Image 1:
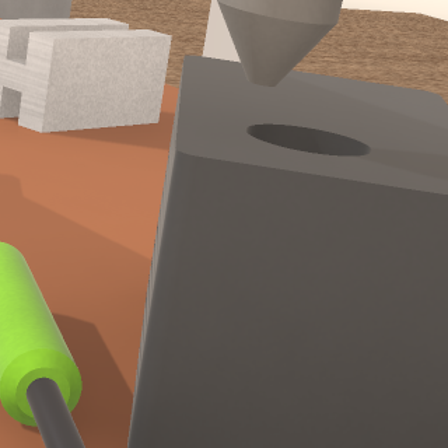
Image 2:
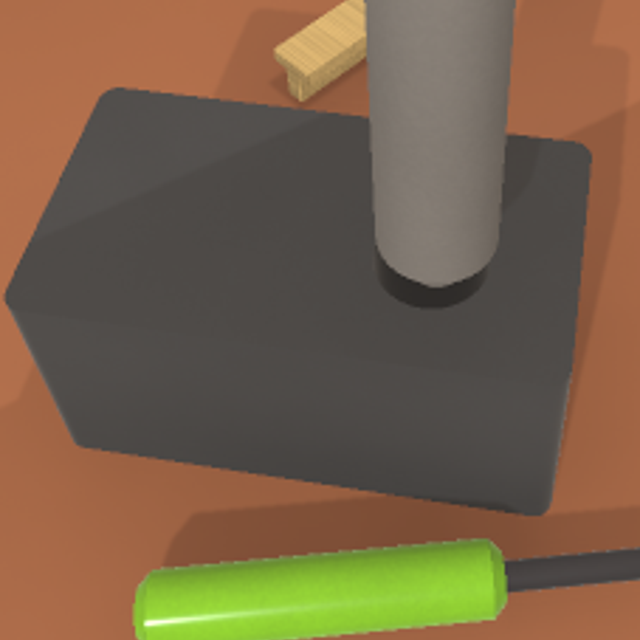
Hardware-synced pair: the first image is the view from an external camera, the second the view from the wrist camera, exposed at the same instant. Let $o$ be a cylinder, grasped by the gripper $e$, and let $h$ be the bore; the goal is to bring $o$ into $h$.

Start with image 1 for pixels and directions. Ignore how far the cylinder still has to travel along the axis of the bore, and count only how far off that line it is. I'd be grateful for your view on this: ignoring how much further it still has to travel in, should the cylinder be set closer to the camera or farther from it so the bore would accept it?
farther

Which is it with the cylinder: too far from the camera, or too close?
Too close to the camera, 2.6 mm.

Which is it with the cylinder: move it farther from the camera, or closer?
Move it farther from the camera, 2.6 mm.

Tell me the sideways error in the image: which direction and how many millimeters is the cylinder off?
Left, 7.7 mm

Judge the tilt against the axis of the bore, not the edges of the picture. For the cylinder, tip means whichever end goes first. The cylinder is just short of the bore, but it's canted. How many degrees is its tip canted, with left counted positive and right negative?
+2°

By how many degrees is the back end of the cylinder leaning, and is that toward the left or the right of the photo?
2°, toward the right.
